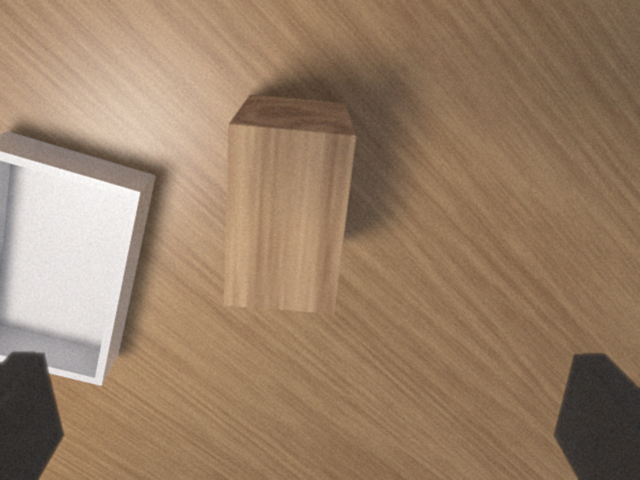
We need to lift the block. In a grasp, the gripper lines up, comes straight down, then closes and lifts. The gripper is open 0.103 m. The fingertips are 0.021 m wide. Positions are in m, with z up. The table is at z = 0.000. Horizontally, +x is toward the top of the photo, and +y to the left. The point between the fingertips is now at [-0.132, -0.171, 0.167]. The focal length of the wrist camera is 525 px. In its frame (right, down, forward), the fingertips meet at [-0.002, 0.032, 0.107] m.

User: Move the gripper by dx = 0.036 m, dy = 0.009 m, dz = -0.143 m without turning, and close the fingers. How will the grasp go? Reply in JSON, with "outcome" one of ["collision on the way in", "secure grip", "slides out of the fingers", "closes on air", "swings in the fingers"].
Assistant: {"outcome": "secure grip"}
